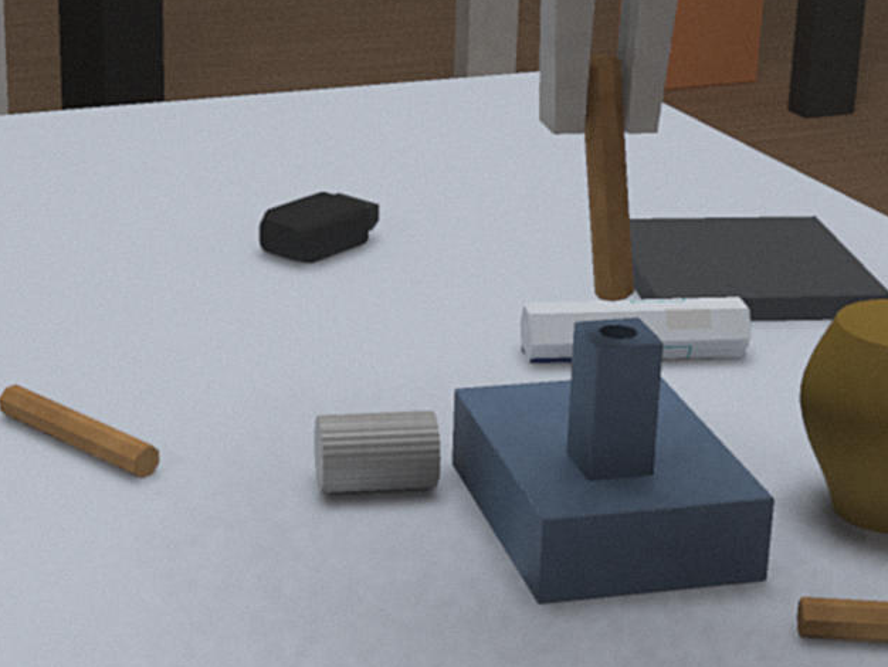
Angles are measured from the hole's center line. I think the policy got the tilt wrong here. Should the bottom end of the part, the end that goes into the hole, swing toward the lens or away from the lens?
toward
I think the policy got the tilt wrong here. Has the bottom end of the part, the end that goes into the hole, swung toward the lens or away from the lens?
away
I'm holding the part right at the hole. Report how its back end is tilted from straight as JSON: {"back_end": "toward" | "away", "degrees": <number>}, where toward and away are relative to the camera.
{"back_end": "toward", "degrees": 2}
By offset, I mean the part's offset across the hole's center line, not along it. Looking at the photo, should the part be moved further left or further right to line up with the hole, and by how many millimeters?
Further right, 1.6 mm
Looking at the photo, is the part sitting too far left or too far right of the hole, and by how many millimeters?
Too far left, 1.6 mm
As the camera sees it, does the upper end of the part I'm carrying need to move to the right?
Yes
